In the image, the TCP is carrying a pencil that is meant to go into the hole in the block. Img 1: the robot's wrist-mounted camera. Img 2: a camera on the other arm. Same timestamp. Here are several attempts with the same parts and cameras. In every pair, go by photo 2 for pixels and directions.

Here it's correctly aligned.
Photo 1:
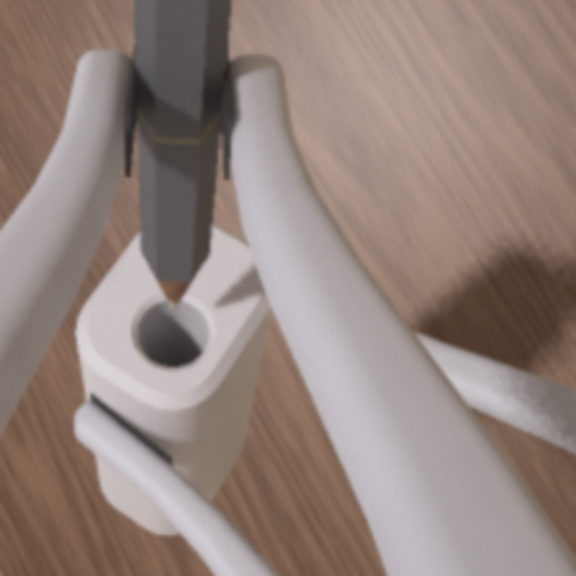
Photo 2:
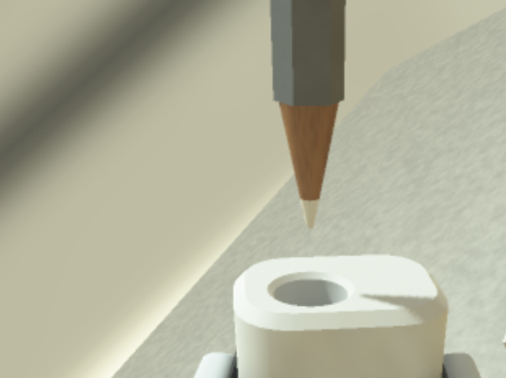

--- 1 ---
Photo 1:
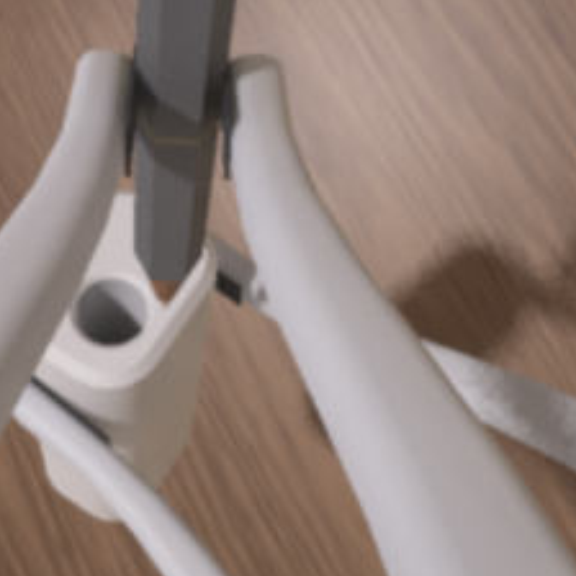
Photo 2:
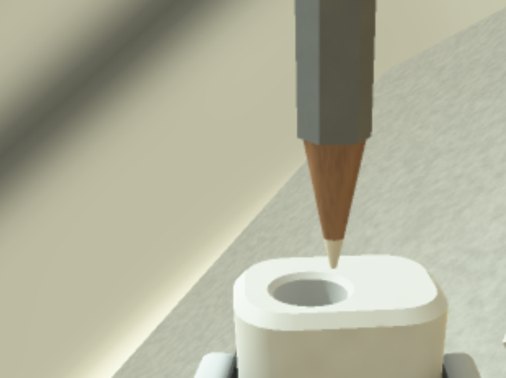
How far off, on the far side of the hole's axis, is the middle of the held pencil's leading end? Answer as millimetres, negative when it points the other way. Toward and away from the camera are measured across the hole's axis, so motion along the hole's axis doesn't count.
-7.6
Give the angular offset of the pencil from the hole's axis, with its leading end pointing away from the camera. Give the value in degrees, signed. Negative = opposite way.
0
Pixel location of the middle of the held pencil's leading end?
(333, 267)
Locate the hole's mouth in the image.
(310, 288)

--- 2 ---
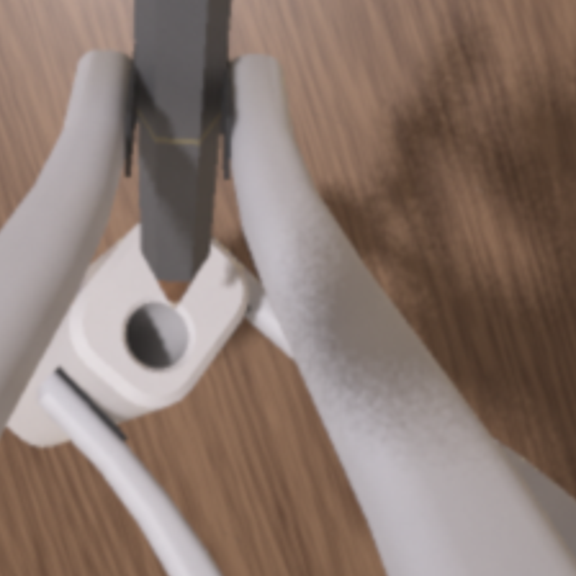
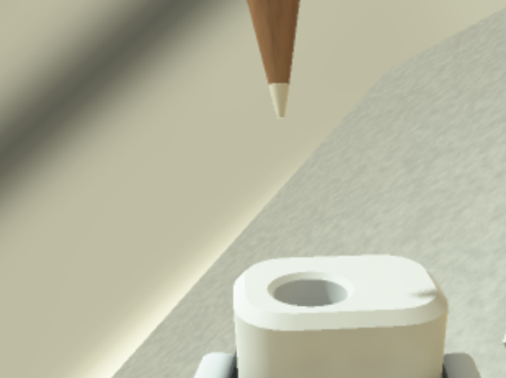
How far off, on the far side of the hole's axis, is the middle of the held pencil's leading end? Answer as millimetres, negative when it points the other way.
4.1
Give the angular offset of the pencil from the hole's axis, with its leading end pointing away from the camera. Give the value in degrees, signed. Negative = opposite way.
-22
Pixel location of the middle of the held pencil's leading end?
(281, 118)
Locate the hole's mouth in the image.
(310, 288)

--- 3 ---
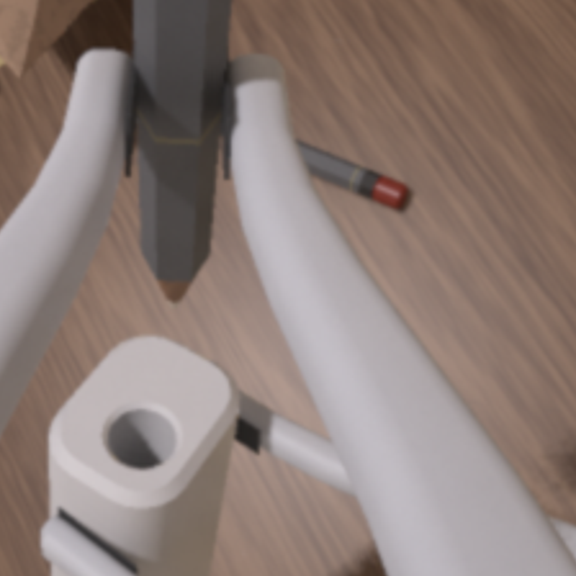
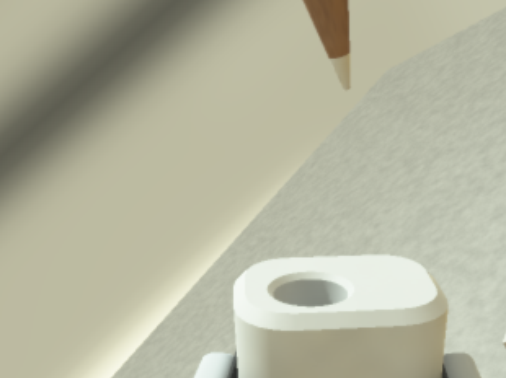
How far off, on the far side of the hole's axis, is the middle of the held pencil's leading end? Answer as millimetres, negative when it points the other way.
-0.3
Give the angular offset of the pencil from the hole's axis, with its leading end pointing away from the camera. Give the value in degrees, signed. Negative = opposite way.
8
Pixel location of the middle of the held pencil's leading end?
(347, 88)
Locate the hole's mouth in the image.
(310, 288)
